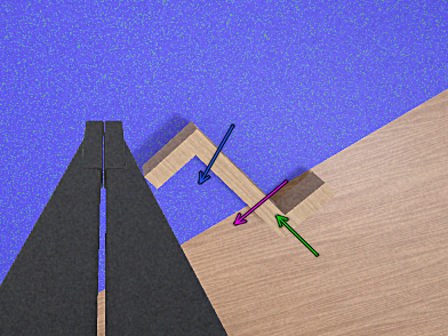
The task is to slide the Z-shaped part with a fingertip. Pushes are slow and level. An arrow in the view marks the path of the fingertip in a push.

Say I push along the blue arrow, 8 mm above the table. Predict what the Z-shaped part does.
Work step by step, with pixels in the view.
The push goes from [233, 125] to [200, 182].
In the view, it goes mostly down.
The center of mass is at [237, 180].
The push's line passes left of the center of mass.
Pushing down, left of the center of mass, turns it counterclockwise.
Answer: It slides, and turns counterclockwise by about 30° (seen from above).
